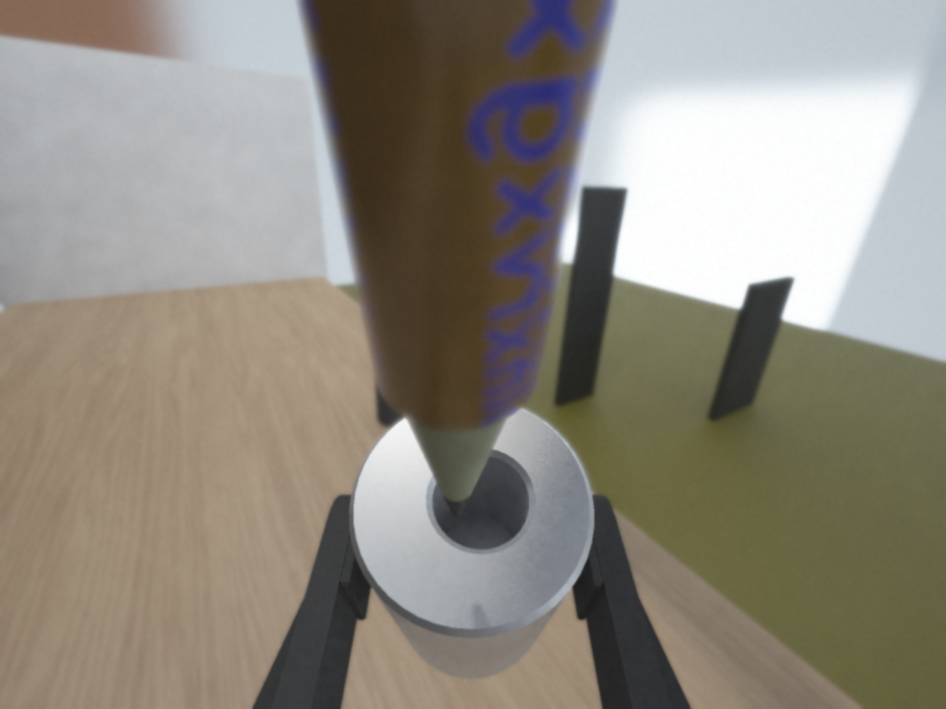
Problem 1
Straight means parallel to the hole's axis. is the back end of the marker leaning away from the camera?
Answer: yes
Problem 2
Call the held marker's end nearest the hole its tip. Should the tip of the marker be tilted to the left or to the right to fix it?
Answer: The tip should be tilted to the right.
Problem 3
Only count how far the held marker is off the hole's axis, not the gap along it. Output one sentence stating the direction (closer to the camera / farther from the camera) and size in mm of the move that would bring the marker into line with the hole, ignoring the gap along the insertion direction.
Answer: Move it 6.3 mm farther from the camera.
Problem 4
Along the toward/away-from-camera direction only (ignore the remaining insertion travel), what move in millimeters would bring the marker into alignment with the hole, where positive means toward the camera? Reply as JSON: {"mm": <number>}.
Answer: {"mm": -6.3}
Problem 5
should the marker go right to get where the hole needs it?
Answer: yes
